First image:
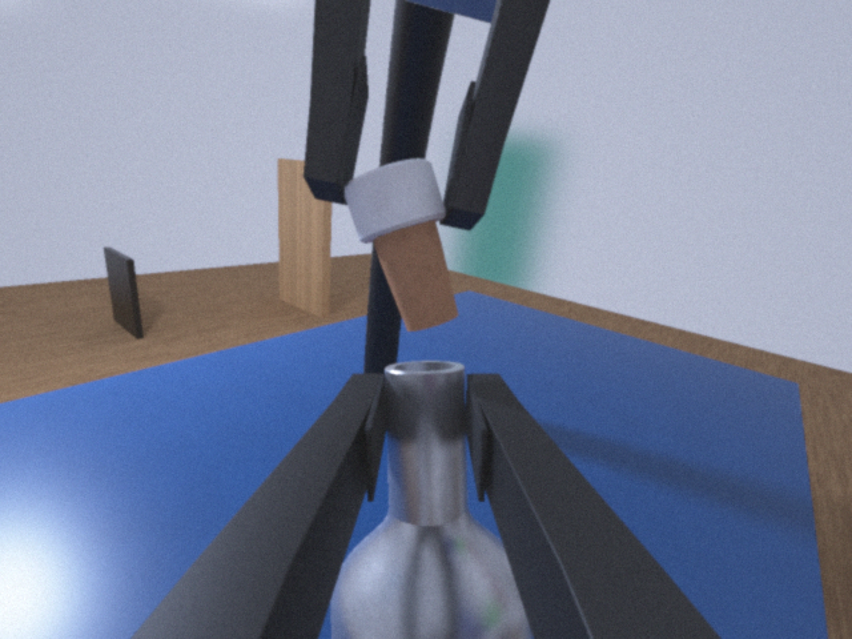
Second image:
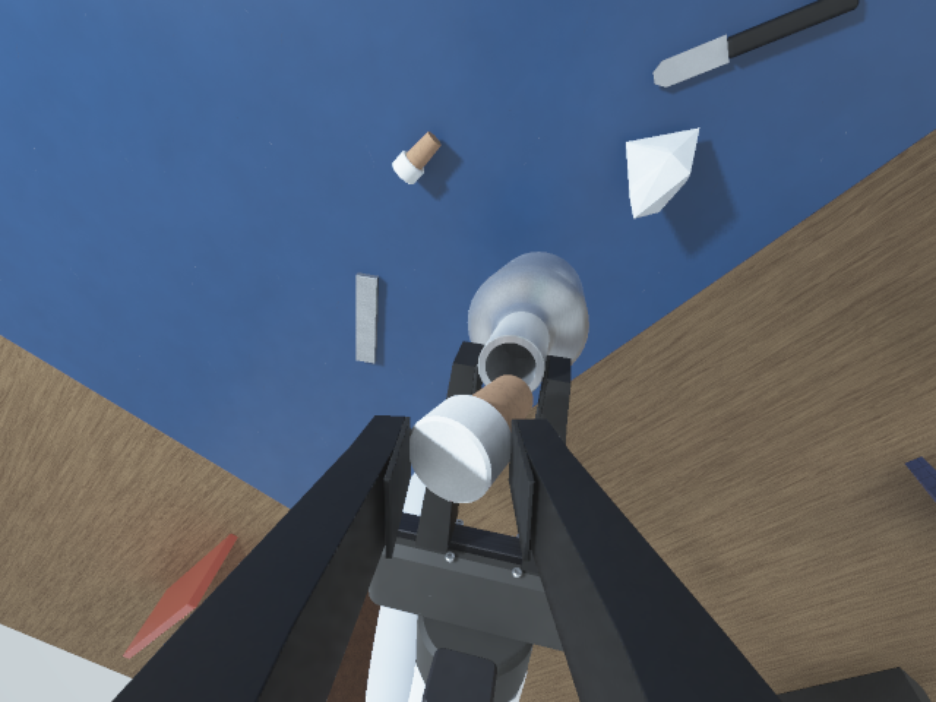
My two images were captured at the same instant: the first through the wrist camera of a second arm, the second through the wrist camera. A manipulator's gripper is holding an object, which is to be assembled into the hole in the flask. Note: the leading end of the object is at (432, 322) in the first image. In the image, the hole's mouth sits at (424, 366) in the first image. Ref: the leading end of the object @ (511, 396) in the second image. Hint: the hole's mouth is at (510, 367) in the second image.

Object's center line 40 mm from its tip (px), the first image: (391, 191)
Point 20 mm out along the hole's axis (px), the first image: (423, 303)
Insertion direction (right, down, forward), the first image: [0.03, 1.00, 0.04]
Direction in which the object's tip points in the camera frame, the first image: [0.30, 0.94, 0.14]
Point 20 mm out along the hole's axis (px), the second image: (503, 385)
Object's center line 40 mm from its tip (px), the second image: (454, 453)
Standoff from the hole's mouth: 14 mm
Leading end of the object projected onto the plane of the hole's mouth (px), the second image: (515, 382)
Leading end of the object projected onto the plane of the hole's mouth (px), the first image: (434, 368)
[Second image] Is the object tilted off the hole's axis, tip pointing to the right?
Yes
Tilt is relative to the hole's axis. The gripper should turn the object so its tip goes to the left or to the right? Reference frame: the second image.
So the tip goes to the left.
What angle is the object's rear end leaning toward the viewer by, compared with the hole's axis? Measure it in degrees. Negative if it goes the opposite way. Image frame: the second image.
-9
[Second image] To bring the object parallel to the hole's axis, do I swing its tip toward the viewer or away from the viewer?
Away
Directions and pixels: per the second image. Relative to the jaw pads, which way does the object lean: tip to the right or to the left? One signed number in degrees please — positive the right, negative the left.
28
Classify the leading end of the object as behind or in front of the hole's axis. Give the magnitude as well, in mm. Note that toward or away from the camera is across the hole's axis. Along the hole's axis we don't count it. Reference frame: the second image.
Behind, 5 mm
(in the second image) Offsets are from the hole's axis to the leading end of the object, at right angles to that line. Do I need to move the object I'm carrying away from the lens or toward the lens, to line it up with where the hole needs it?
I need to move it toward the lens.
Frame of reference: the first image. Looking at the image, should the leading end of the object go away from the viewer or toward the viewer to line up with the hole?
Away
